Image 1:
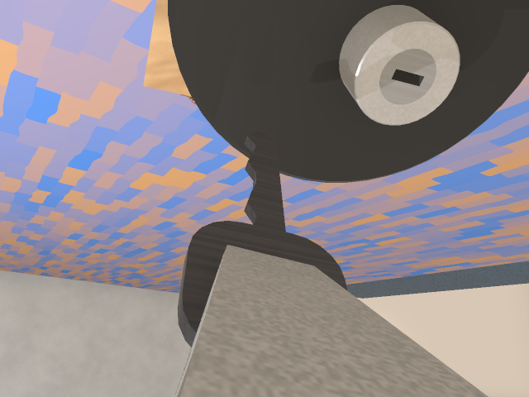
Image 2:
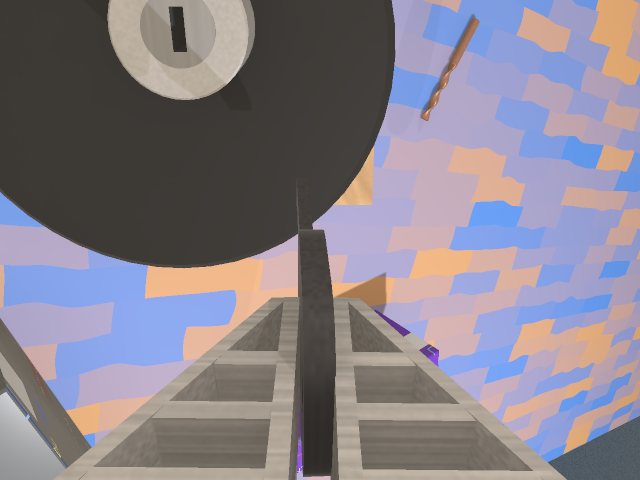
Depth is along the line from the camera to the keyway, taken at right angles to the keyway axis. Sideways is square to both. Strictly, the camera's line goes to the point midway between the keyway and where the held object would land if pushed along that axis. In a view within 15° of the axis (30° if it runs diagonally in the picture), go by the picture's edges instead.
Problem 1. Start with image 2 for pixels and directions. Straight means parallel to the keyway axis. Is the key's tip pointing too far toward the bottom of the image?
No

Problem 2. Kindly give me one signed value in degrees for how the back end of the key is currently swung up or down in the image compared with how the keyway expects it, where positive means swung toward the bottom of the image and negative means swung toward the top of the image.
+5°

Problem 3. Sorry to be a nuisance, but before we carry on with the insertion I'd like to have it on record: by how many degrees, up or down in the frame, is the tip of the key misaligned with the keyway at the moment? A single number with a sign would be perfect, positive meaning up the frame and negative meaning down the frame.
+5°

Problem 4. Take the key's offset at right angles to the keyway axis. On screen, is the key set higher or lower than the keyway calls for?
lower

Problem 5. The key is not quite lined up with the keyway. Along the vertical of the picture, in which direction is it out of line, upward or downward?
Downward

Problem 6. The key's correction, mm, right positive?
-21.1 mm

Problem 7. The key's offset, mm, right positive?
21.1 mm

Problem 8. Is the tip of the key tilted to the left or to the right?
The tip is tilted to the left.

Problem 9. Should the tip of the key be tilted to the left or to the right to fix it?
The tip should be tilted to the right.
